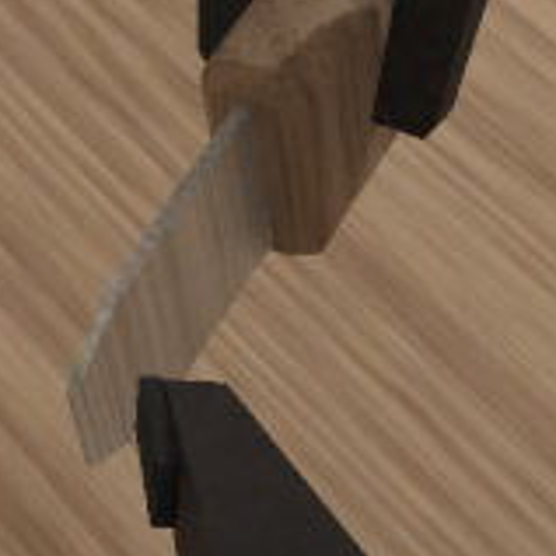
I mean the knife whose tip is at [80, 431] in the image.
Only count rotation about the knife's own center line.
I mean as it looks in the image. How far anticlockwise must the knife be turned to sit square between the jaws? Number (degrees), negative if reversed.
-6.8

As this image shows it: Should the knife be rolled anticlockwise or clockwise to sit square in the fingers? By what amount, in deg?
Clockwise, 6.8°
